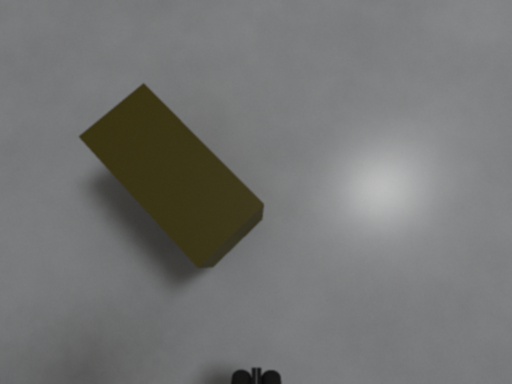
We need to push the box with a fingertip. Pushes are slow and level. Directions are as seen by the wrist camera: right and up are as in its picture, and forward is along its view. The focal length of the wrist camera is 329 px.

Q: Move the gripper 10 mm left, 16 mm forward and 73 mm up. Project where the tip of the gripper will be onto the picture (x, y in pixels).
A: (231, 179)

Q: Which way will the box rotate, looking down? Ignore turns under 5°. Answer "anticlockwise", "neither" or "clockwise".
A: anticlockwise

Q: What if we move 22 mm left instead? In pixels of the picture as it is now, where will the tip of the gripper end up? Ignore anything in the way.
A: (194, 378)
